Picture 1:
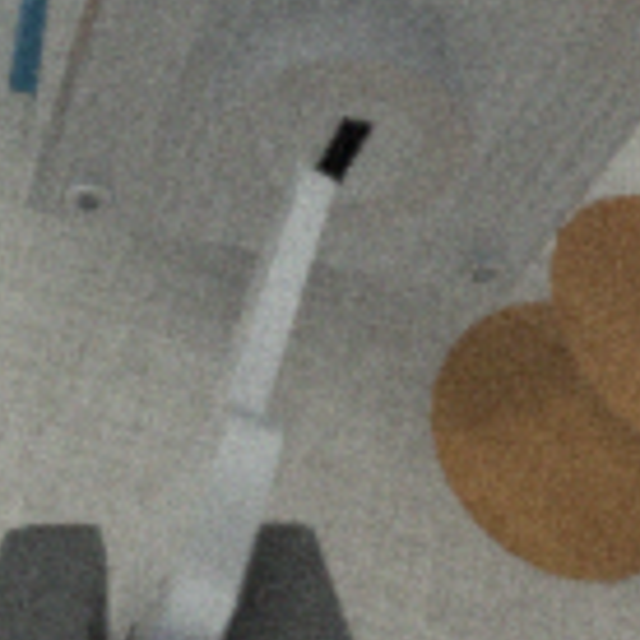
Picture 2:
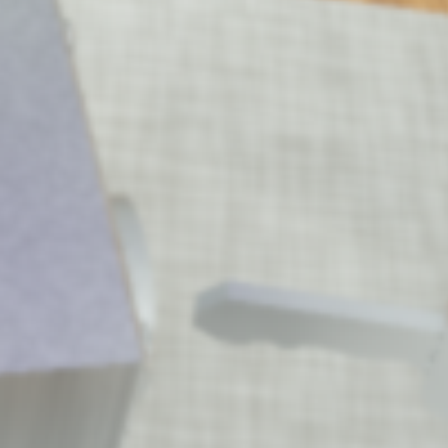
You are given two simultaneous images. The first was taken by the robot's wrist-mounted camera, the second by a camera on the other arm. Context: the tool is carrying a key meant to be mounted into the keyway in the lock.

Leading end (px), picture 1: [309, 180]
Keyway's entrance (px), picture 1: [341, 151]
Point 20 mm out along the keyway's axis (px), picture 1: [353, 346]
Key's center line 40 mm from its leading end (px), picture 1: [167, 608]
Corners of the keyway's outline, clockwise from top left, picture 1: [343, 115], [376, 122], [340, 184], [309, 178]
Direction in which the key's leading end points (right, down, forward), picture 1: [0.23, -0.78, 0.59]
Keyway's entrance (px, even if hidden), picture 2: [129, 297]
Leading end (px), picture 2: [194, 309]
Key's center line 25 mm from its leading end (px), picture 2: [415, 343]
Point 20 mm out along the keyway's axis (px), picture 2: [299, 284]
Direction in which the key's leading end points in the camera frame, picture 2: [-0.99, -0.15, 0.07]
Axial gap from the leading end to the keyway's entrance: 6 mm
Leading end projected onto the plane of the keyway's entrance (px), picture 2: [139, 313]
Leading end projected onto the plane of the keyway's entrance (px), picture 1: [306, 124]

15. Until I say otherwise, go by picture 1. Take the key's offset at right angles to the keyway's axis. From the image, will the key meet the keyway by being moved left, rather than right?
No

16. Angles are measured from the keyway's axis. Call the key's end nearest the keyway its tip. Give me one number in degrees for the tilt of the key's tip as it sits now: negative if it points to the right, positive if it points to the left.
-15°

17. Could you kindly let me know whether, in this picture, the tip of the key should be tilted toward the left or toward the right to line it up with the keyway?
The tip should be tilted toward the left.

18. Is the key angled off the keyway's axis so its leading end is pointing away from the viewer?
Yes

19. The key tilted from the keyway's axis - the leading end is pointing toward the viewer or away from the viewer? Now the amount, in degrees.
Away, 6°

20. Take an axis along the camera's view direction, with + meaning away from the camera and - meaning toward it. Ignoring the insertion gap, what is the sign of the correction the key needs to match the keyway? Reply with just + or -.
+

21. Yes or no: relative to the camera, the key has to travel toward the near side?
No

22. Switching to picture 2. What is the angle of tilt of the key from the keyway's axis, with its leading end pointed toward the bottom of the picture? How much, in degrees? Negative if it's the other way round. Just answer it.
-13

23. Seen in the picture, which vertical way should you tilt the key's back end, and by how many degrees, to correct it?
Up, 13°
